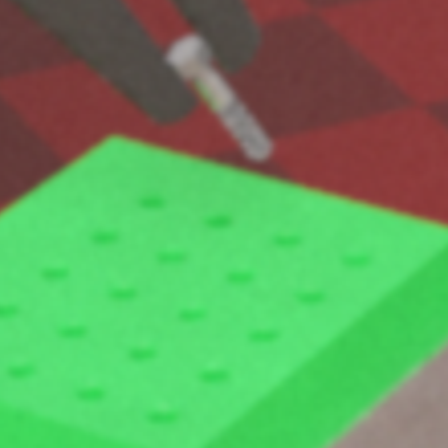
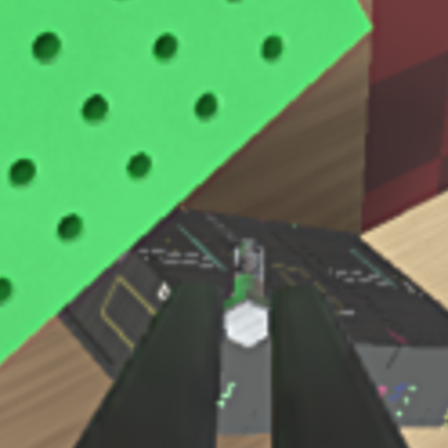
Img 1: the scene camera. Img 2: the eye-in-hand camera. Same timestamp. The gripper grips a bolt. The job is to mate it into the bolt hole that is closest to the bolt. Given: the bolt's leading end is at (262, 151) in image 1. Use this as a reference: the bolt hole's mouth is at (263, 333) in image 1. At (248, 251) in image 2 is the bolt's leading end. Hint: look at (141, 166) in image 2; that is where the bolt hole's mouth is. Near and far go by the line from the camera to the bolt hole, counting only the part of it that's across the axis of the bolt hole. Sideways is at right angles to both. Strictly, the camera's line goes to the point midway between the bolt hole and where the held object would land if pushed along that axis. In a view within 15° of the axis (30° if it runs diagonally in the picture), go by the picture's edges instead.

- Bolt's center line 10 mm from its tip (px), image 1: (218, 95)
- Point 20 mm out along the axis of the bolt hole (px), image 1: (261, 196)
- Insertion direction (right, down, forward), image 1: [0.05, 0.81, 0.59]
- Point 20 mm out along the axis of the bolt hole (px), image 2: (219, 234)
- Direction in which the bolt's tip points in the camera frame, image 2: [0.00, -0.32, 0.95]
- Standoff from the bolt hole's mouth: 0.0258 m
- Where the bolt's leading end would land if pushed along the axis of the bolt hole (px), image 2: (143, 161)
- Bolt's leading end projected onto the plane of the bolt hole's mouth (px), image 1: (263, 331)

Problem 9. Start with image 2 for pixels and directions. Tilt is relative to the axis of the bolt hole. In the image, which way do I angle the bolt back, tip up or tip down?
Tip down

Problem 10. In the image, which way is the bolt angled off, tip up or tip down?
Tip up

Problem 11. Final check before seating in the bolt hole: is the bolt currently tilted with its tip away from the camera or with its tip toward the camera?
It is tilted with its tip 28° away from the camera.
